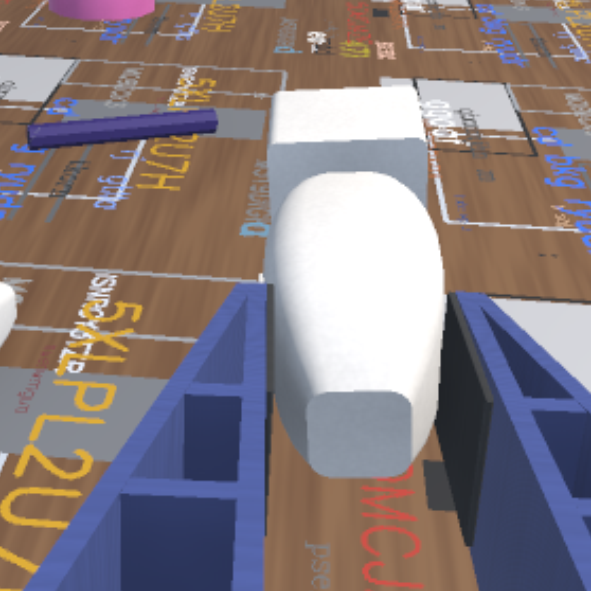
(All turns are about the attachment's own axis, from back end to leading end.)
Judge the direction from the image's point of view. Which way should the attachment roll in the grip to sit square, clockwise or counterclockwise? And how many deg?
clockwise, 6°
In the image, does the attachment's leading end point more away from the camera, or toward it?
away
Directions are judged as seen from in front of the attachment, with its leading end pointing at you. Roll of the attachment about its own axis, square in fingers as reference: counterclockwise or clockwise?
clockwise
